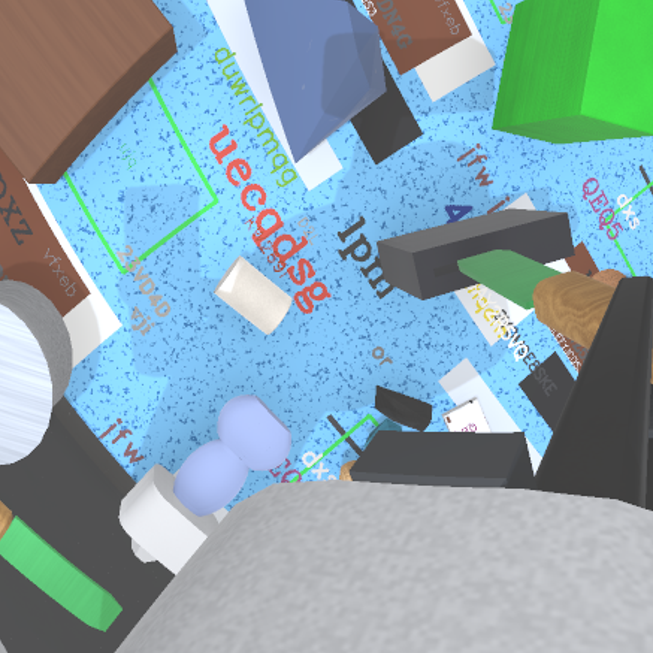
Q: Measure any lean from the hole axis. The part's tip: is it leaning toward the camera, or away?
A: toward
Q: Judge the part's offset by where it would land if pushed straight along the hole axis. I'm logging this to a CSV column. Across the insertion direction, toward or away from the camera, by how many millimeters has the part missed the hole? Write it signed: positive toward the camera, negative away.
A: -5.2
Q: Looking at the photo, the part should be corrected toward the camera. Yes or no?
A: Yes
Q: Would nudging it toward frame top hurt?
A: Yes
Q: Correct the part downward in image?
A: Yes
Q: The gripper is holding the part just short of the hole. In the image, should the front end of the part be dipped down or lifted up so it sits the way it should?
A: down
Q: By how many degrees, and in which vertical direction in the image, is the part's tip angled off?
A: 6° up
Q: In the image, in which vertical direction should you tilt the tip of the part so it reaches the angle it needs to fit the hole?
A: Down
